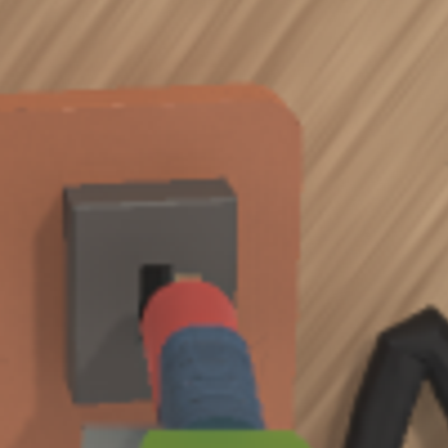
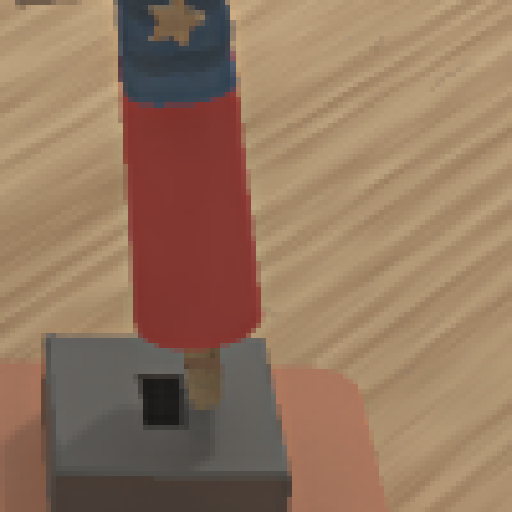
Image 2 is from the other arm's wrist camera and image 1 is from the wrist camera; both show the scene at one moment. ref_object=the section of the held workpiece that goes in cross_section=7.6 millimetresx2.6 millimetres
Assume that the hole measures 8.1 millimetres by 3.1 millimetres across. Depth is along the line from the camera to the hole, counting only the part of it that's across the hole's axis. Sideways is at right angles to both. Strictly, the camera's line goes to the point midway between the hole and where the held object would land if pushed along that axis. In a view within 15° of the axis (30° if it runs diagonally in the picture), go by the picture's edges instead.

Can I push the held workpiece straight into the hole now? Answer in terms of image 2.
Not yet. Tilt the held workpiece's rear end 7 degrees right, pivoting on its tip. Move the held workpiece 3.0 mm left. Then slide it straight in.
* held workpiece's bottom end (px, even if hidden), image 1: x=185, y=303
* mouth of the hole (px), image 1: x=155, y=304
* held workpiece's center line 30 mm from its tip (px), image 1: x=205, y=429
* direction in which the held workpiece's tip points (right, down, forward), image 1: [0.01, -0.37, 0.93]
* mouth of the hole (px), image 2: x=164, y=400
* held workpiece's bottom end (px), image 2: x=204, y=390
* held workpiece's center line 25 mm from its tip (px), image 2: x=178, y=80
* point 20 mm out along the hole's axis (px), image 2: x=177, y=154
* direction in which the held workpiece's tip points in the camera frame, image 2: [0.08, 0.87, 0.49]
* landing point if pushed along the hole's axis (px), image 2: x=204, y=399
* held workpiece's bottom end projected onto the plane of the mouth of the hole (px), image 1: x=184, y=300
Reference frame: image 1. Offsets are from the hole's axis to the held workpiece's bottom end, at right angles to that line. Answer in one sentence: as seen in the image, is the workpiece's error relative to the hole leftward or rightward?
Its error is rightward.
